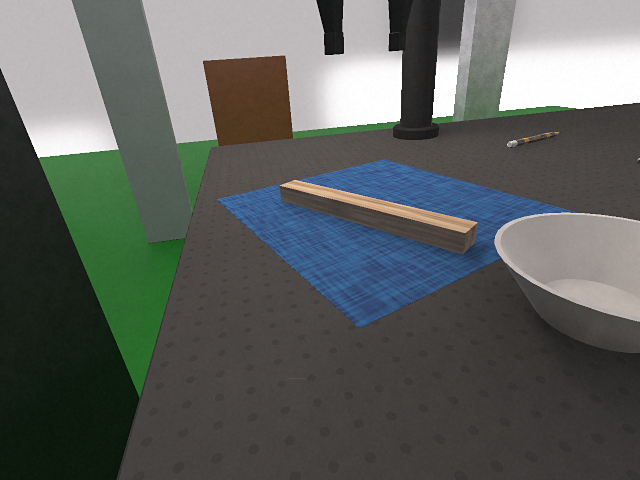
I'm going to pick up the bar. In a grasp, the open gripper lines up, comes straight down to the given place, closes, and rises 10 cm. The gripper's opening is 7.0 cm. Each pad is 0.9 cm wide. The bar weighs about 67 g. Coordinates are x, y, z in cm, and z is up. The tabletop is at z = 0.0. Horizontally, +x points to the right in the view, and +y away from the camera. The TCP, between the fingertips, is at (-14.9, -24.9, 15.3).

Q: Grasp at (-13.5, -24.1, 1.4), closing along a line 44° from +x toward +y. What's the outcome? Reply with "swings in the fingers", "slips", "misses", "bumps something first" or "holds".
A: holds
